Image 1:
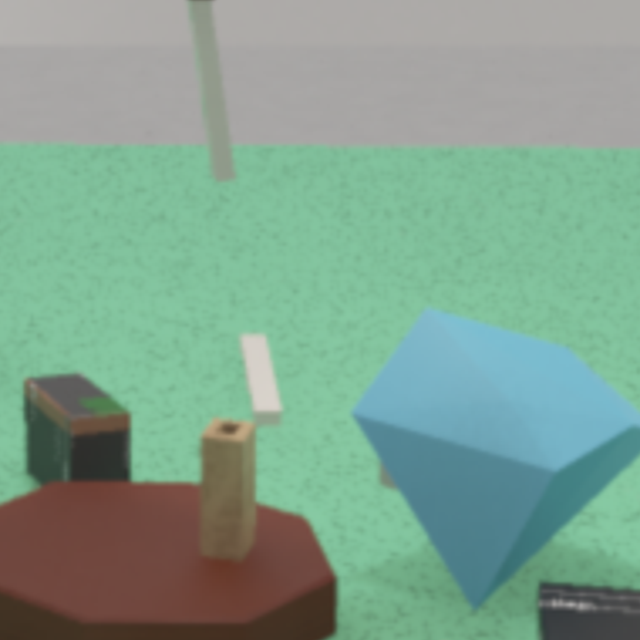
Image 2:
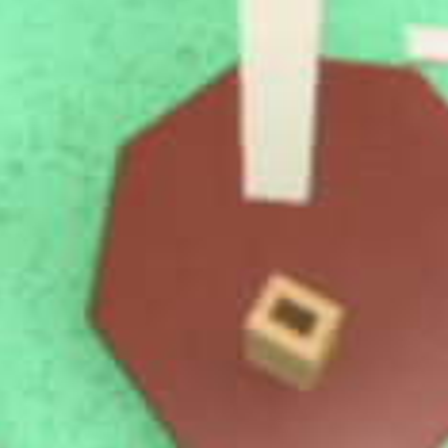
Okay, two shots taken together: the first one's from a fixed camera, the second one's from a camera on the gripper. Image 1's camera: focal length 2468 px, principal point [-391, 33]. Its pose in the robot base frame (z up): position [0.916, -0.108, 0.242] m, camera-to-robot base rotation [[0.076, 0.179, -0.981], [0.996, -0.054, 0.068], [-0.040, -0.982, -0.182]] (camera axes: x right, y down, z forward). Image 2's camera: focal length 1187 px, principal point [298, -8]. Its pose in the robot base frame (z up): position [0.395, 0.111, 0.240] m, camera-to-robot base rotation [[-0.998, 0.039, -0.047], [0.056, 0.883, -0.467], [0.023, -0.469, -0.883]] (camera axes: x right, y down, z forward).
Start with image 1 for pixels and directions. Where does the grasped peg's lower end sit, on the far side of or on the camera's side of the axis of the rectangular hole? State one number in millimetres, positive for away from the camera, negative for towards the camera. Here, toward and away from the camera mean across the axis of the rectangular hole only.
-4
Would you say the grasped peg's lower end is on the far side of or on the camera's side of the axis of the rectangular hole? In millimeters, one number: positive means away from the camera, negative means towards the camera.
-4
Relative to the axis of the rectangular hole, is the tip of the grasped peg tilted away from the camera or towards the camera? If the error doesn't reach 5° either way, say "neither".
neither
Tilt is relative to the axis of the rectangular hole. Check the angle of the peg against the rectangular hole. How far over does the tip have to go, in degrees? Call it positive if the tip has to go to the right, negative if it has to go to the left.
-8°
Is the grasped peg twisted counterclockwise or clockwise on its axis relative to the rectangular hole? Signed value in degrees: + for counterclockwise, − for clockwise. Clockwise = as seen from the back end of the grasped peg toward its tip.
24
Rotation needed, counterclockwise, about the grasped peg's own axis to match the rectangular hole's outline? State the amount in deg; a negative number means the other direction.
-24
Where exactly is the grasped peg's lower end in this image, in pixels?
[223, 176]
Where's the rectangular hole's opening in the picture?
[228, 428]
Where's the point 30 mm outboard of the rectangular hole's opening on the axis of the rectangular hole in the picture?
[228, 302]
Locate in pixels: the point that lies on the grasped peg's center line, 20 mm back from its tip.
[211, 90]
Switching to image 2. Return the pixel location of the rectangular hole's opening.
[293, 316]
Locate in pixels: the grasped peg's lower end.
[277, 182]
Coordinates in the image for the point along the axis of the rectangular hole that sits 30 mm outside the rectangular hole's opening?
[298, 268]
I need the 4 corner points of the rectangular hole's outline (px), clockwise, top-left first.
[280, 293], [320, 315], [307, 340], [267, 317]
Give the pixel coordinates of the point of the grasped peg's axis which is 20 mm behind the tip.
[279, 95]
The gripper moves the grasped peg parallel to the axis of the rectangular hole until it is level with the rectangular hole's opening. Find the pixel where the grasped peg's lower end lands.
[274, 303]
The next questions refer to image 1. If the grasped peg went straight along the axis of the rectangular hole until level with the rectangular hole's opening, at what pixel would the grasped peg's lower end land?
[222, 433]
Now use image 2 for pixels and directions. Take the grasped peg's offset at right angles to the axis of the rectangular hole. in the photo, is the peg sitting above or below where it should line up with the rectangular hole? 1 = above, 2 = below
1
